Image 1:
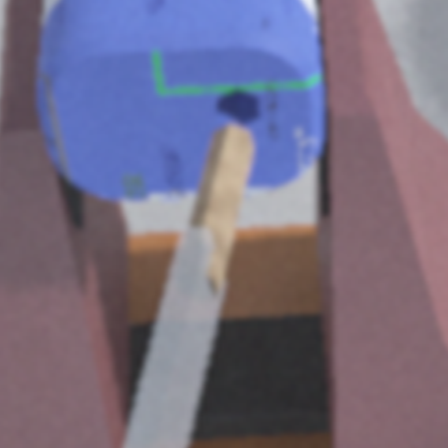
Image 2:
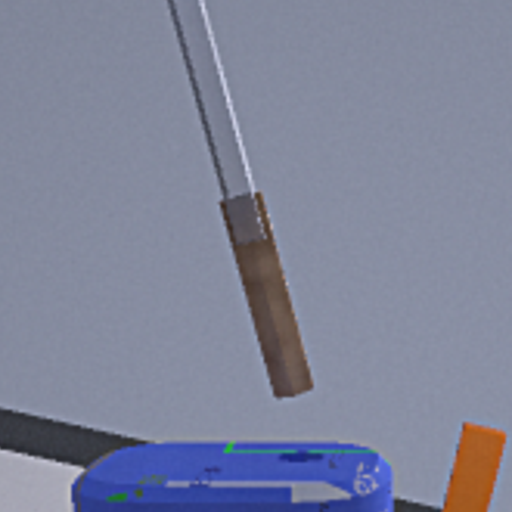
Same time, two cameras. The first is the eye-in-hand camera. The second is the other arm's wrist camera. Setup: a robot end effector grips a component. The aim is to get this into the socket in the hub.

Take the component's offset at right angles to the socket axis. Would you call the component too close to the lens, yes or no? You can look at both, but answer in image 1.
Yes
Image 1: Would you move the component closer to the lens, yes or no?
No
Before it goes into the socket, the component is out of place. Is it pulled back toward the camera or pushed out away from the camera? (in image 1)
Pulled back
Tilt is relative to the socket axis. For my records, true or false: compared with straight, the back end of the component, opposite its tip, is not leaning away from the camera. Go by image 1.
False
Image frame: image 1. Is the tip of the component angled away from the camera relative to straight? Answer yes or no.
no
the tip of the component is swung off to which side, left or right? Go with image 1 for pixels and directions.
right
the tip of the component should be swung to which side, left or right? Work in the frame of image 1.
left
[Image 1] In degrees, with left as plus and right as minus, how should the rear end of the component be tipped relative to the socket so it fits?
-12°
